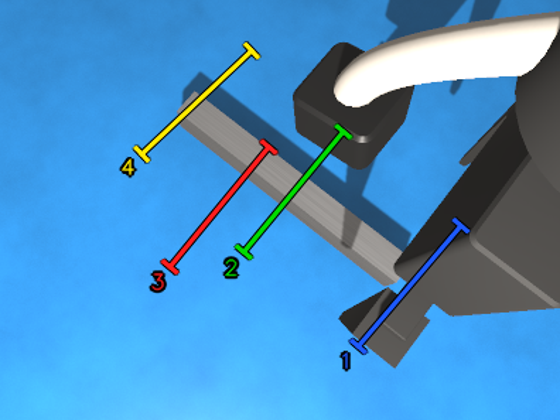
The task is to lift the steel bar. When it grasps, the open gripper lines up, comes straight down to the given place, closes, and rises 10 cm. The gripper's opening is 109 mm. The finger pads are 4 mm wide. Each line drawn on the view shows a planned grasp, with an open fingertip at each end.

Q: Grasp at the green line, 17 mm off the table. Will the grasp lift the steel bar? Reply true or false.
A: true
